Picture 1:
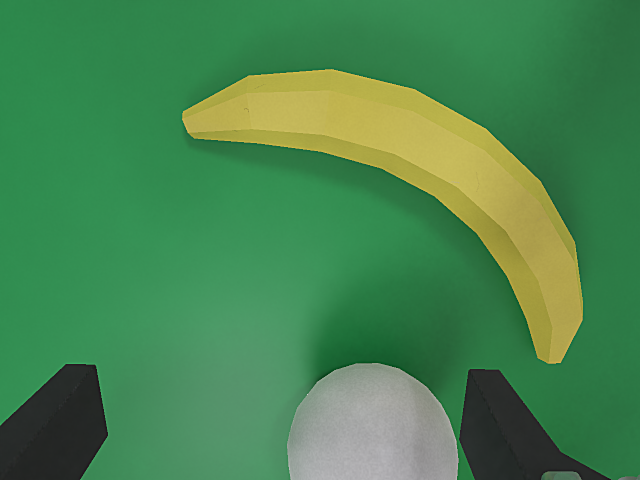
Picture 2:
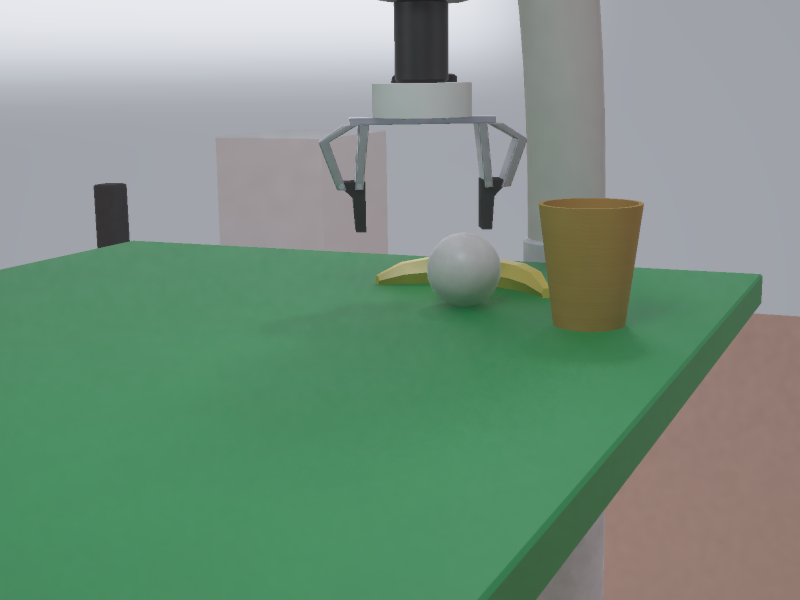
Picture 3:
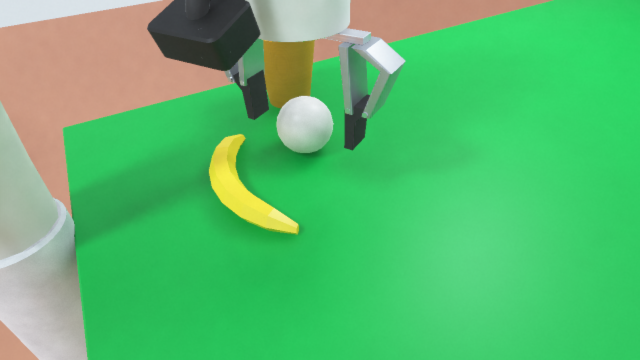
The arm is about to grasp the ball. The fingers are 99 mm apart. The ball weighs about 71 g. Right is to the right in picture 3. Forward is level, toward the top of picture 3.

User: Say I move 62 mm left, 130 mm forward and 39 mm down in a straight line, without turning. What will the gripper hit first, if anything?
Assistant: The ball
